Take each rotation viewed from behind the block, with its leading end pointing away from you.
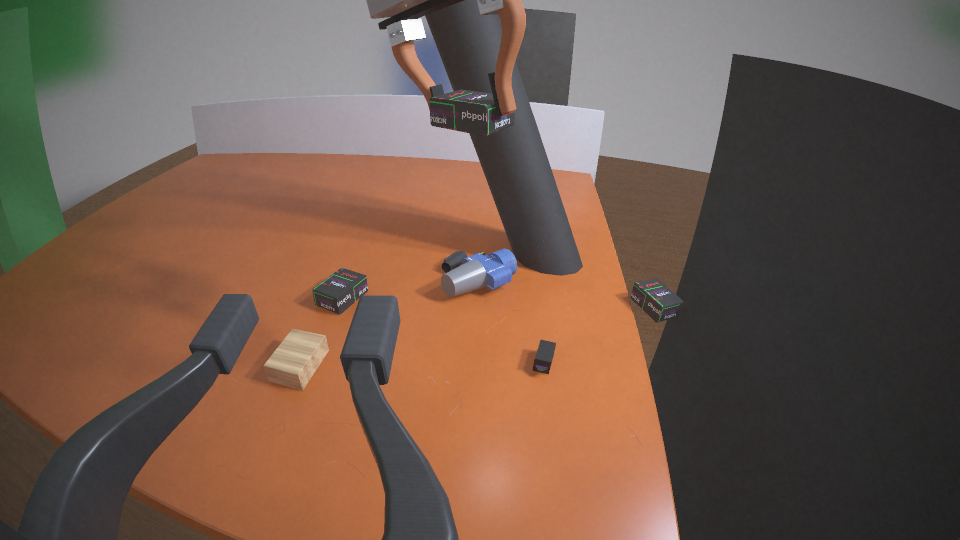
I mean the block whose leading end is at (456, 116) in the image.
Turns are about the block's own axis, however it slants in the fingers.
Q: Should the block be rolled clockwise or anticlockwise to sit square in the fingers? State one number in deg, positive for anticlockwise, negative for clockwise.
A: -15.2

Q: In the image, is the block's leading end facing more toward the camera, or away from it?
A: Toward
